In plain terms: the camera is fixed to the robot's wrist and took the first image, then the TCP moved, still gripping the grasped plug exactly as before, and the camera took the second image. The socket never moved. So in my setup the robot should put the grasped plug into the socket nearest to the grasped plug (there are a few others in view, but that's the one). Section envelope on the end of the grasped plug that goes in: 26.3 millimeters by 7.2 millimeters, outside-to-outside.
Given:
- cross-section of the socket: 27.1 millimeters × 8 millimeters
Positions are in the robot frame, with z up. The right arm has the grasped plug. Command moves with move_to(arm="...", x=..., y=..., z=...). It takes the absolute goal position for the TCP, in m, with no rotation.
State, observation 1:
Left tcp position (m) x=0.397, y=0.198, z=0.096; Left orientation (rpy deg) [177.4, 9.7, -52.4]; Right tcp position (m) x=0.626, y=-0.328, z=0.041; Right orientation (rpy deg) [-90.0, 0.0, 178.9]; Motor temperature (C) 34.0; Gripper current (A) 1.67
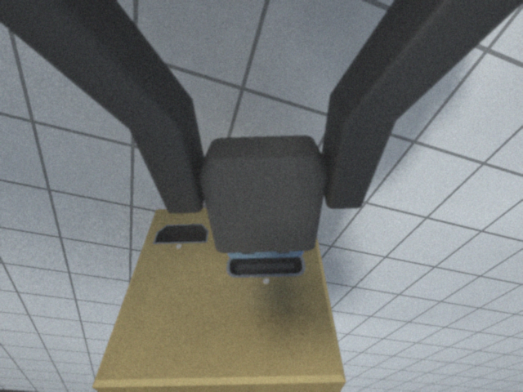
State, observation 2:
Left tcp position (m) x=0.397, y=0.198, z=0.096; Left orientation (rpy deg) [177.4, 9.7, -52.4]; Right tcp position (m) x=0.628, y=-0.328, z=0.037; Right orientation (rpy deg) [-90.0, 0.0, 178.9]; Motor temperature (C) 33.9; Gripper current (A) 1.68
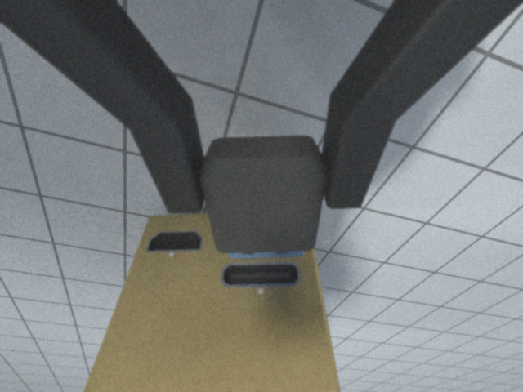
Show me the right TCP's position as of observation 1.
x=0.626, y=-0.328, z=0.041
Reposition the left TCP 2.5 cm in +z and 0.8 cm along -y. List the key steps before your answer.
Now at x=0.397, y=0.198, z=0.096
Move by x=0.000, y=-0.008, z=0.025
x: 0.397 + 0.000 = 0.397
y: 0.198 - 0.008 = 0.190
z: 0.096 + 0.025 = 0.121
=> move_to(arm="left", x=0.397, y=0.190, z=0.121)
